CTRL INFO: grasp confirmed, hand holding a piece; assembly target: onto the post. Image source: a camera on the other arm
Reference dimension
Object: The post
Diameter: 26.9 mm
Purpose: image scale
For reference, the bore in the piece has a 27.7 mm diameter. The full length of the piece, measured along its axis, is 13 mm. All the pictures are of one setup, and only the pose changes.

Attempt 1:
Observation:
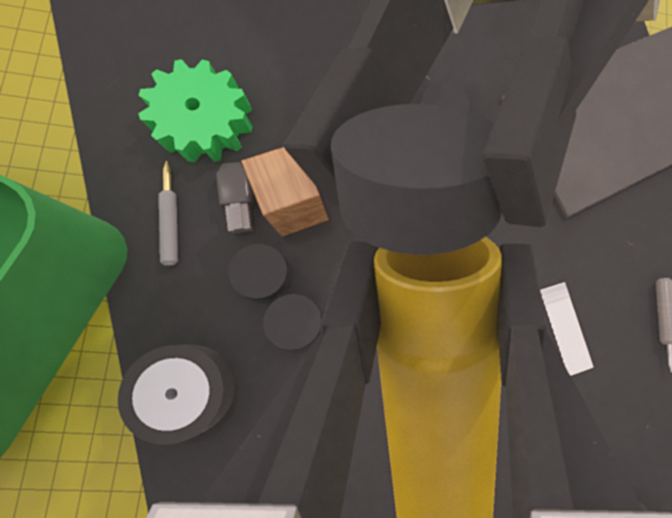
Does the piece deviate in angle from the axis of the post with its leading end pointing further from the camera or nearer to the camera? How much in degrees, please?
10.3° further
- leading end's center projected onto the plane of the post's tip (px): (425, 265)

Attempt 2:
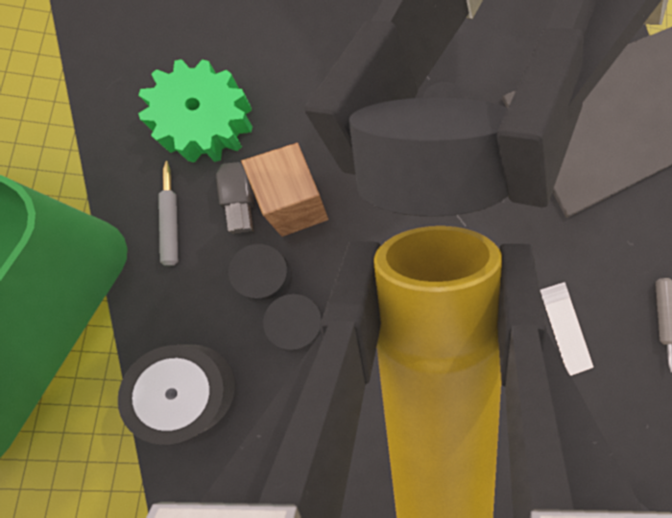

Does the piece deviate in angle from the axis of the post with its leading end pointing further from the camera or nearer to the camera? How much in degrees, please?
0.0°
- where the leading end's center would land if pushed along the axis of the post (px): (438, 253)

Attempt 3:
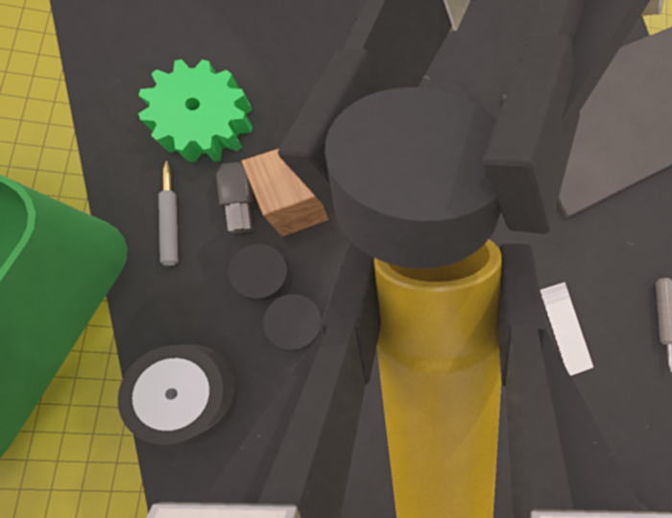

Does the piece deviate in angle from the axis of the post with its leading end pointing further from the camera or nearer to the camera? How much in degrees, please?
25.8° further
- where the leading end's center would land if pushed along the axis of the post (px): (422, 270)

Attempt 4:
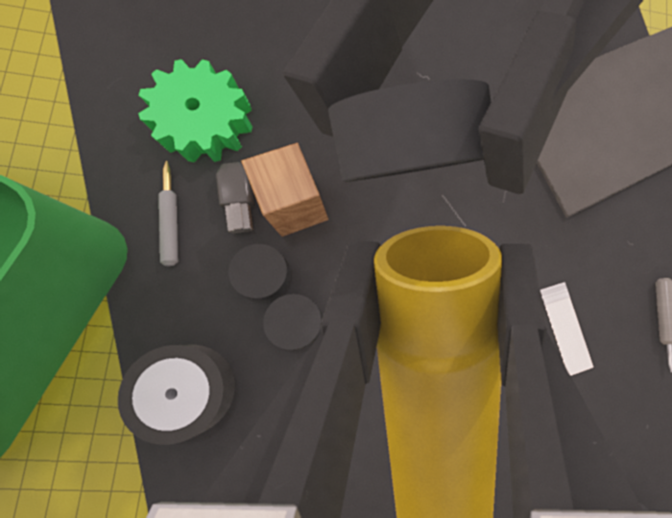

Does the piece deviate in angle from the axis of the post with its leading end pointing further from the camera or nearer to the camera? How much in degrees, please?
21.1° nearer
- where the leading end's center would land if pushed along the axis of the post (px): (425, 252)

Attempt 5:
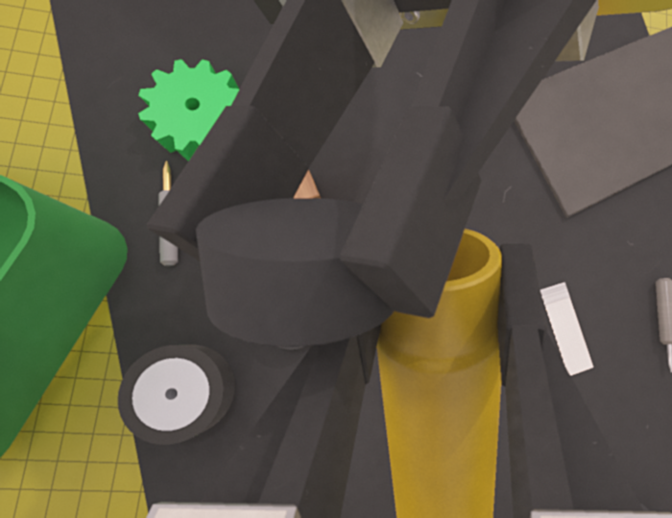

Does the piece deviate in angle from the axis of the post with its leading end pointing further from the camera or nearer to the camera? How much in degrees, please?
7.5° nearer
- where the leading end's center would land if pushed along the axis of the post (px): (312, 317)

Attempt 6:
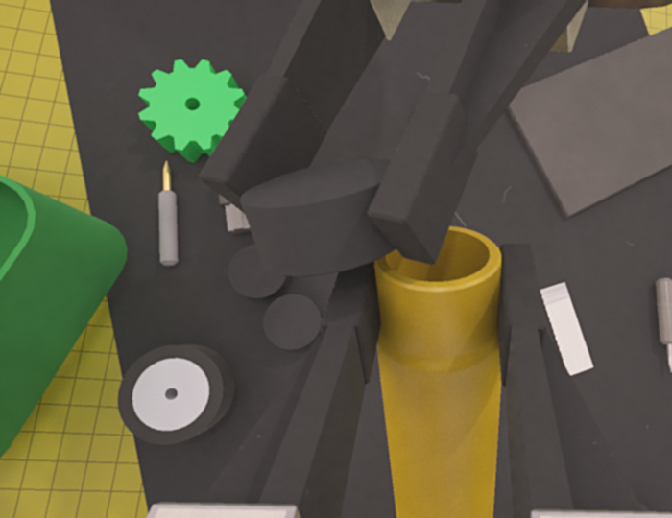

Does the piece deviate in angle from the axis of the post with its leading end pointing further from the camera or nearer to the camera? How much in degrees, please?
7.1° nearer
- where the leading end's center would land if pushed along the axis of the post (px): (342, 259)

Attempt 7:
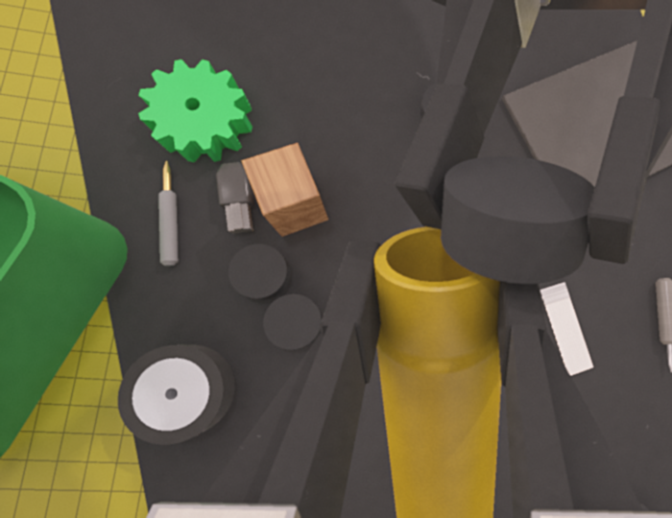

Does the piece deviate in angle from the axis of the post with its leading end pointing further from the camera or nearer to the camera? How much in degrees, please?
2.4° further
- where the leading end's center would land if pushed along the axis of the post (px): (511, 251)

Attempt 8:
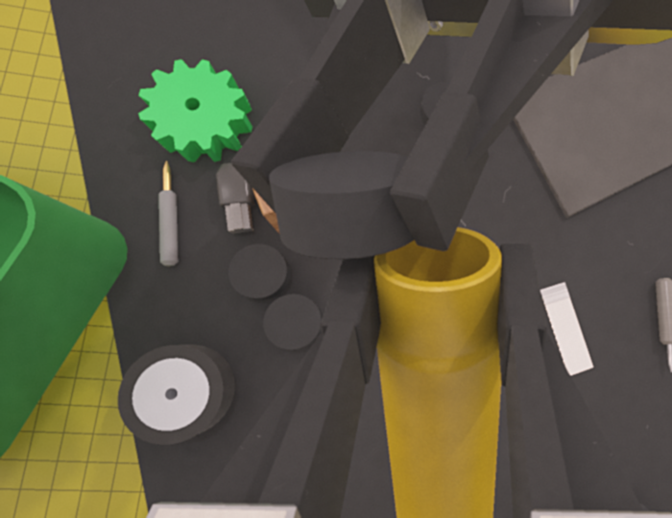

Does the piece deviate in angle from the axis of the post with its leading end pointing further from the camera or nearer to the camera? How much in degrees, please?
4.1° nearer
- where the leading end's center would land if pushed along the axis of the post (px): (356, 243)
